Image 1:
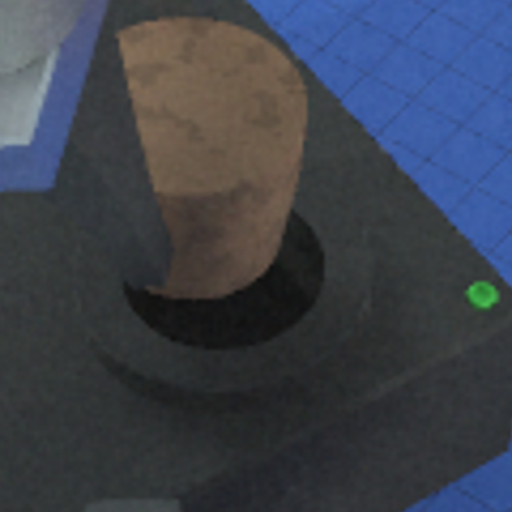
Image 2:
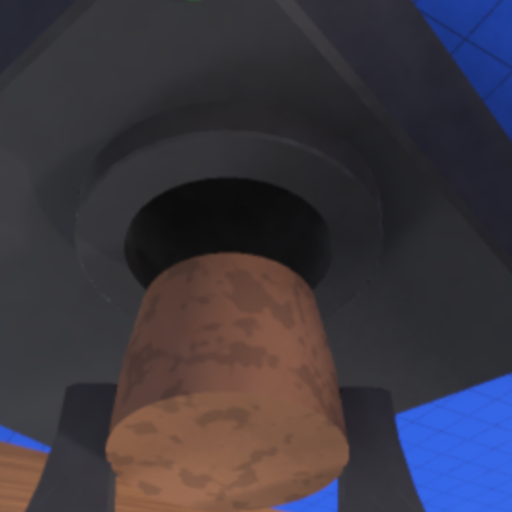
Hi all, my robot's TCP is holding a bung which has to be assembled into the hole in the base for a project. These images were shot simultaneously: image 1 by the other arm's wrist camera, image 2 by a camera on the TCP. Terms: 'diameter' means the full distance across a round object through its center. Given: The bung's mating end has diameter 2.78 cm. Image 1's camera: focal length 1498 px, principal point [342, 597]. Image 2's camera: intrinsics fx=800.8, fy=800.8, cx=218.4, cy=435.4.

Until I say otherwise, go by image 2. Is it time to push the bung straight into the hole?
Not yet. Swing the bung's rear end 3 deg away from the viewer, pivoting on its leading end. Move the bung 3.6 mm toward the viewer. Then slide it straight in.
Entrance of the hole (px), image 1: [223, 267]
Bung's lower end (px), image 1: [193, 229]
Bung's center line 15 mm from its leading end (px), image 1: [189, 148]
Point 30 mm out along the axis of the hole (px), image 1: [207, 102]
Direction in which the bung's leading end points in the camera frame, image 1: [-0.05, 0.47, 0.88]
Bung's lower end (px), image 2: [229, 314]
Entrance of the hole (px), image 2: [228, 255]
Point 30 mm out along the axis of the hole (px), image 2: [224, 451]
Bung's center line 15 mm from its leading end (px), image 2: [227, 407]
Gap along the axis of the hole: 7.3 mm
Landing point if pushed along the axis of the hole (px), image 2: [229, 272]
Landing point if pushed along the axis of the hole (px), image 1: [197, 266]
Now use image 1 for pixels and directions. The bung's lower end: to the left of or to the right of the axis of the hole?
Left
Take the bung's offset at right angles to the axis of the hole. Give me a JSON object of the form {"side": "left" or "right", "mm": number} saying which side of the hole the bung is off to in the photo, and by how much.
{"side": "left", "mm": 3.5}
